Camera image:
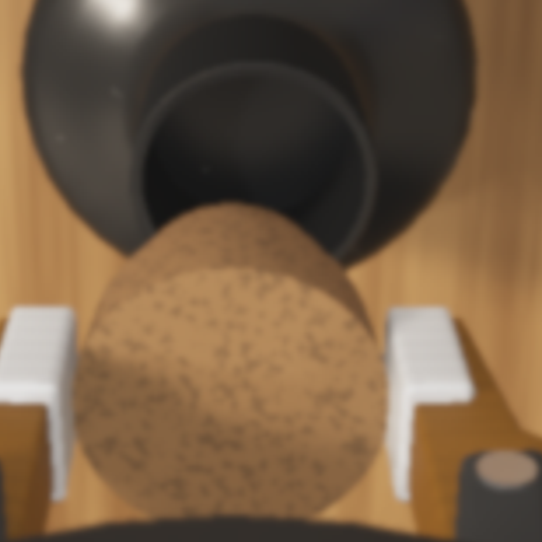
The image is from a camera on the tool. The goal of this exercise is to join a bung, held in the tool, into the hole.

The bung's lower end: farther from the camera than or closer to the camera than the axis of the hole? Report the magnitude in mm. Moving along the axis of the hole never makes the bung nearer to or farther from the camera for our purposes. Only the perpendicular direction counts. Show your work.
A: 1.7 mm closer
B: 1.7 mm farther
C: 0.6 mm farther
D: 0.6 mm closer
Leading end at [232, 293], hole at [254, 182]
Gap along the axis ≈ 27.8 mm
Pushed straight in, it lands at [231, 196]
Its miss has a component of 12.5 px farther from the camera
Scale that way ≈ 7.38 px/mm
Offset = 12.5 / 7.38 = 1.7 mm
Answer: B
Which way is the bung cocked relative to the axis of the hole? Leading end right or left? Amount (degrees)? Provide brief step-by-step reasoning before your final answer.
Leading end at [232, 293]
20 mm back along its center line: [230, 393]
If it were straight, that would be at [232, 387]
The difference has a component of 1.6 px left
At about 10.69 px/mm, that's 1.6 / 10.69 = 0.1 mm
Its back end leans asin(0.1 / 20) = 0° that way
Answer: 0°
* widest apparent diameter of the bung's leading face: 195 px
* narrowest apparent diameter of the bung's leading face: 171 px
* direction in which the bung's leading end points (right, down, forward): [0.01, -0.33, 0.94]
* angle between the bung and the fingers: 1°
